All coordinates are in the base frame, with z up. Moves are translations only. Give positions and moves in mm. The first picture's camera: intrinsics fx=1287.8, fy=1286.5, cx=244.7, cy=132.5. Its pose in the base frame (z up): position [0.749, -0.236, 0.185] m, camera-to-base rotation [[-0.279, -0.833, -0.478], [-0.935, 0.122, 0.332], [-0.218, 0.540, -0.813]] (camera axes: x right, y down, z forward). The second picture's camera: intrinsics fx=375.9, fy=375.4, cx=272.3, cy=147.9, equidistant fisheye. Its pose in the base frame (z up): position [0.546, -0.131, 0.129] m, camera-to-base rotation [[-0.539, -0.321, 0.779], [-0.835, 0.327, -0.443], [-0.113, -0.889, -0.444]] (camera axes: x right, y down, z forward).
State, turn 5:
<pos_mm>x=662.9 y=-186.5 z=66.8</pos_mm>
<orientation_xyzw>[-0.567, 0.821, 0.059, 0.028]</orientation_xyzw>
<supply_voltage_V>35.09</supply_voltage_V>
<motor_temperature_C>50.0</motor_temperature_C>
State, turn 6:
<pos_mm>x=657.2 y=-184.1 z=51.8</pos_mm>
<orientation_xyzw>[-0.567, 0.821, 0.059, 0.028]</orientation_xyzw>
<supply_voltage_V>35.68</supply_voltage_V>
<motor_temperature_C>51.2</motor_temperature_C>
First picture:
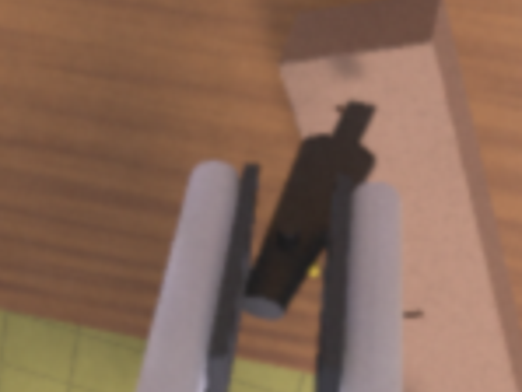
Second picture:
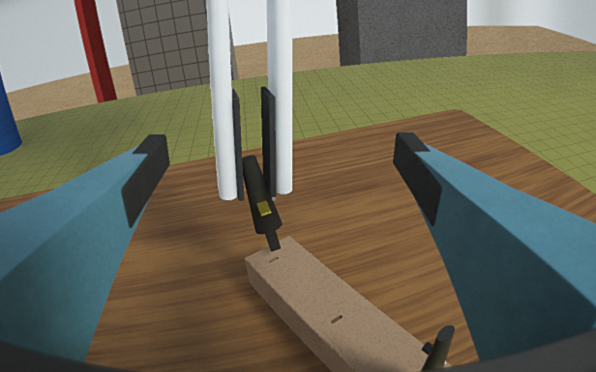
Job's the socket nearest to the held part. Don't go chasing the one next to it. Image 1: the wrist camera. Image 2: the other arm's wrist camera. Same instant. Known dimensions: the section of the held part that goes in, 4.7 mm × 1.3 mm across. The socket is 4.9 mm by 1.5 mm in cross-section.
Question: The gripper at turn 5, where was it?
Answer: x=662.9 y=-186.5 z=66.8

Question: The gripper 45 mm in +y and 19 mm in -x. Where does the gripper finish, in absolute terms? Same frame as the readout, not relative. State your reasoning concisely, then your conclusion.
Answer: Now at x=657.2 y=-184.1 z=51.8
Move by x=-19.0 y=45.0 z=0.0
x: 657.2 - 19.0 = 638.2
y: -184.1 + 45.0 = -139.1
z: 51.8 + 0.0 = 51.8
Answer: x=638.2 y=-139.1 z=51.8
